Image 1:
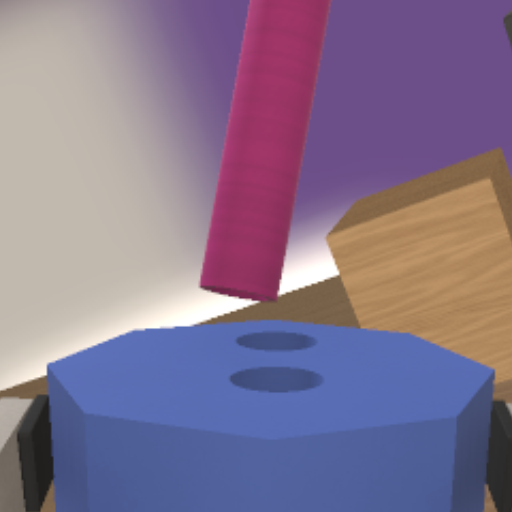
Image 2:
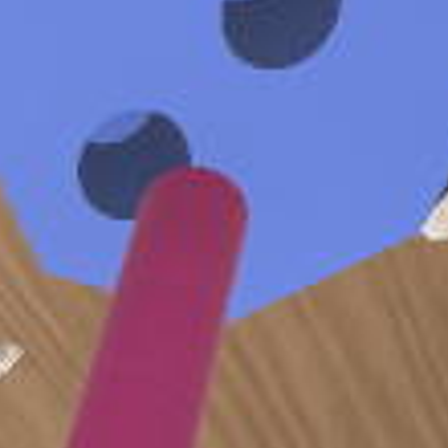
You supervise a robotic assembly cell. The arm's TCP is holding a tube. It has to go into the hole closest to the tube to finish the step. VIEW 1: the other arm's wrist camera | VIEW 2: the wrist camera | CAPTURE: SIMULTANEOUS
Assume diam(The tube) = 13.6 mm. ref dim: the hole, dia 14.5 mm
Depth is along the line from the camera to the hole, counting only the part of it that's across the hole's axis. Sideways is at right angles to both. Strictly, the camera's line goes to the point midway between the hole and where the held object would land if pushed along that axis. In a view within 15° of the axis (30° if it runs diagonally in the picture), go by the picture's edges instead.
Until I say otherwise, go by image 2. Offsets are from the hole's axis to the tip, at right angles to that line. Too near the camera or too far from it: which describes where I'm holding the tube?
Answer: Too far from it.

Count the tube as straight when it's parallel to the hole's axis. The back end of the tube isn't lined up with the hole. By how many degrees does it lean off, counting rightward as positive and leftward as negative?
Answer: -19°

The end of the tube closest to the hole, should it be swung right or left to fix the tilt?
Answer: It should be swung left.

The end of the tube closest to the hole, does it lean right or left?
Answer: It leans right.

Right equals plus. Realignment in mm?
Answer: -4.5 mm

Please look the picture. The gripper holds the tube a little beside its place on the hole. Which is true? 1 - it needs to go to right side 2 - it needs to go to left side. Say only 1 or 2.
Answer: 2

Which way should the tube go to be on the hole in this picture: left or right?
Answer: left
